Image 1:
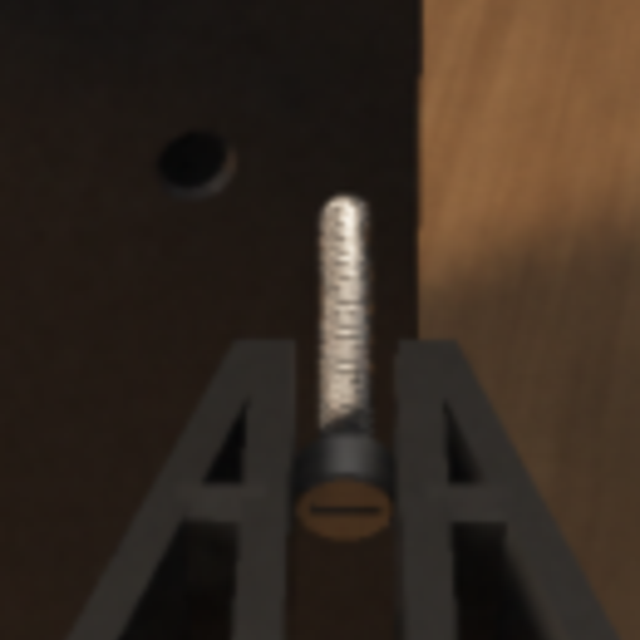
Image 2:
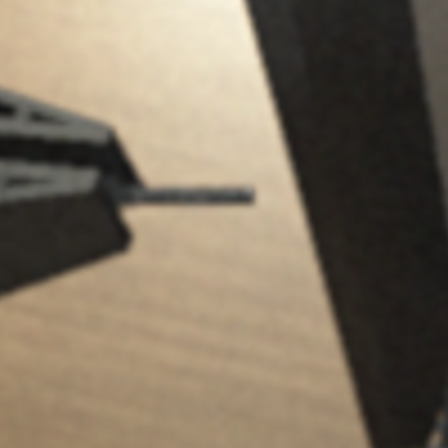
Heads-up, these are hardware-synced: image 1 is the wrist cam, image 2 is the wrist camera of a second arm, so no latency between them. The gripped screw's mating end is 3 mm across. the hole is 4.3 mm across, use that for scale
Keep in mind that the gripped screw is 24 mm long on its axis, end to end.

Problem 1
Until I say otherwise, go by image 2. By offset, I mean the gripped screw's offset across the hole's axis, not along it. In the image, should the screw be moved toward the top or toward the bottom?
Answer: Top
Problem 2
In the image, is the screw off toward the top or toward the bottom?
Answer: Bottom
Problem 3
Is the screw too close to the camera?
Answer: Yes.
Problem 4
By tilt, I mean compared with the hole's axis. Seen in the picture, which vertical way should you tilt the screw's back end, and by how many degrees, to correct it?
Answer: Down, 9°
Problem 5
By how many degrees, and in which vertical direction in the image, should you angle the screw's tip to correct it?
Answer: 9° up
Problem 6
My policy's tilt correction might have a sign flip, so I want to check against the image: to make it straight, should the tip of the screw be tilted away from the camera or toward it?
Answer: The tip should be tilted away from the camera.
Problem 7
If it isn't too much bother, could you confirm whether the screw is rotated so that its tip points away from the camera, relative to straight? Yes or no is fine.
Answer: No
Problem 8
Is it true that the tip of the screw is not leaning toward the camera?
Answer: No
